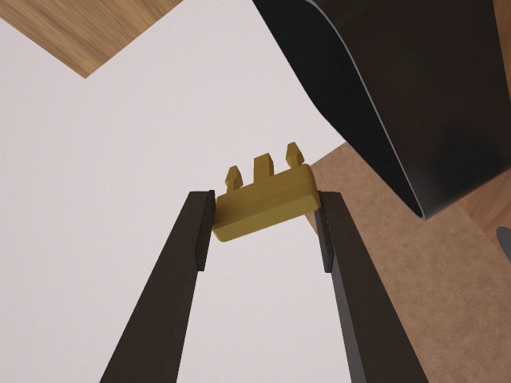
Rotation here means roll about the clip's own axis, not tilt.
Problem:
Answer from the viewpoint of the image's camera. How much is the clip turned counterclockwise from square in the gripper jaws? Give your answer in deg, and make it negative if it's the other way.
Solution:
24
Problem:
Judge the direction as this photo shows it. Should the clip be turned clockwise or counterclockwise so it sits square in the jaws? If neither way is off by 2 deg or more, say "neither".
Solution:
clockwise
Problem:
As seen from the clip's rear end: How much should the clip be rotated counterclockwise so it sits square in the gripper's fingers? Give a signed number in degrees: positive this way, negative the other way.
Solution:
-24
